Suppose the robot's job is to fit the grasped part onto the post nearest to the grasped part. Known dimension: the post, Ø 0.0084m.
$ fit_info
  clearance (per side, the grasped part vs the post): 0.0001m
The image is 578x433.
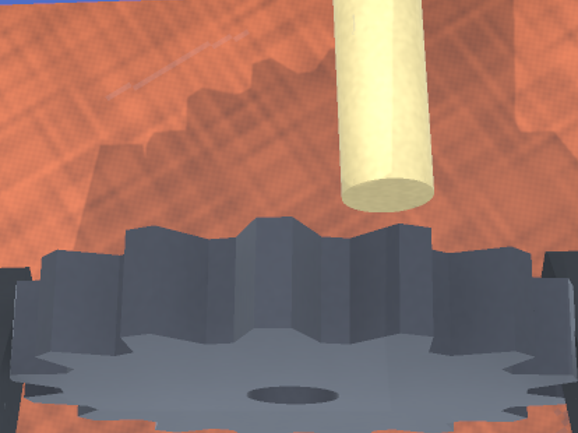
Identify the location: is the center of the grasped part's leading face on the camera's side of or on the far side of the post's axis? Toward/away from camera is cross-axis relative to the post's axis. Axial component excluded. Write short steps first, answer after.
Leading end at (293, 307), post at (387, 195)
Gap along the axis ≈ 8.7 mm
Pushed straight on, it lands at (291, 219)
Its miss has a component of 18.9 px away from the camera
Scale that way ≈ 3.91 px/mm
Offset = 18.9 / 3.91 = 4.8 mm
Answer: far side
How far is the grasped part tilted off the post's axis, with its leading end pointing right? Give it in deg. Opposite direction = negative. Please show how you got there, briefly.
Leading end at (293, 307)
10 mm back along its center line: (292, 413)
If it were straight, that would be at (297, 413)
The difference has a component of 4.6 px left
At about 11.04 px/mm, that's 4.6 / 11.04 = 0.4 mm
Its rear end leans asin(0.4 / 10) = 2° that way, so its leading end points right
Answer: 2
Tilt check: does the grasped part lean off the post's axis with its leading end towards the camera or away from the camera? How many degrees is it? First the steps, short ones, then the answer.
If it were straight, the grasped part would be seen about 73° from end-on
It's seen about 75° from end-on
Its rear end leans 75 - 73 = 2° away from the camera, so its leading end points towards the camera
Answer: towards, 2 deg
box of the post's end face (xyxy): [341, 178, 434, 212]
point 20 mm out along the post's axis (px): (399, 413)
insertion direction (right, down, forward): [-0.02, -0.96, 0.29]
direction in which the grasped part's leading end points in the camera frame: [0.02, -0.97, 0.26]
